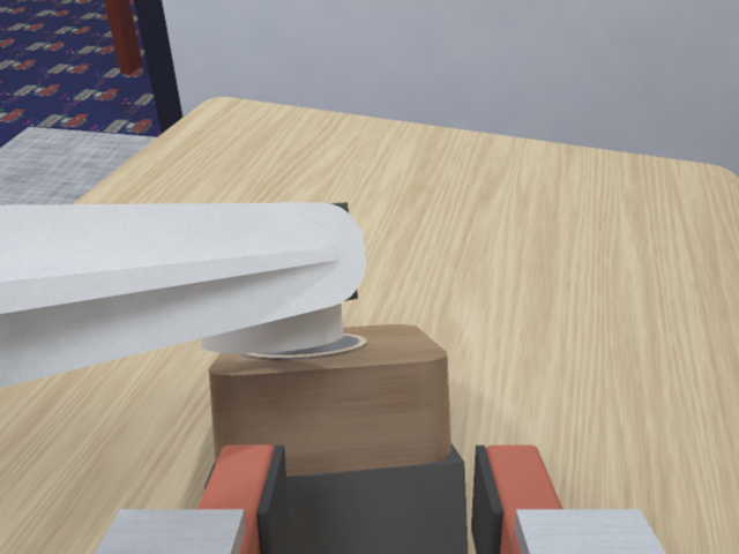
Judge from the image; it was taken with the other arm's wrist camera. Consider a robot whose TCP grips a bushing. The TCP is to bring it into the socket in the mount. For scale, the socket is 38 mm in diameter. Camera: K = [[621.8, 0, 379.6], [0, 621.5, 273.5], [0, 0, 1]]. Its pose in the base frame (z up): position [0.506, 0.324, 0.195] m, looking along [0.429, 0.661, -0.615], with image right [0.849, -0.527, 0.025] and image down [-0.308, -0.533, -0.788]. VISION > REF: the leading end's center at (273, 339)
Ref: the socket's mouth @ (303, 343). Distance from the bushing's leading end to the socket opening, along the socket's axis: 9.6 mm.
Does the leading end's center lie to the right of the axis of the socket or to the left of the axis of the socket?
left
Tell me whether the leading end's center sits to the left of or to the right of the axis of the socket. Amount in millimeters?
8.8 mm left
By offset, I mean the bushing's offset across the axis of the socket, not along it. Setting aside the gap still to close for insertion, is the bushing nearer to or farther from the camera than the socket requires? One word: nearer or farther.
nearer
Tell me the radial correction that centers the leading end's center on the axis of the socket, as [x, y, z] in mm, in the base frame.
[21.9, 30.4, -25.0]
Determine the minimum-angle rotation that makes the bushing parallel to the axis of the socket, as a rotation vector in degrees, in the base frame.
[0, 0, 0]
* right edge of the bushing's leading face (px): (342, 334)
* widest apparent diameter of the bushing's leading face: 142 px
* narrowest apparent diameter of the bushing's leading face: 23 px
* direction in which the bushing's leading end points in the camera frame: [0.05, 1.00, 0.07]
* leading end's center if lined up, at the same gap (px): (302, 315)
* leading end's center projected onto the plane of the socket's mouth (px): (275, 375)
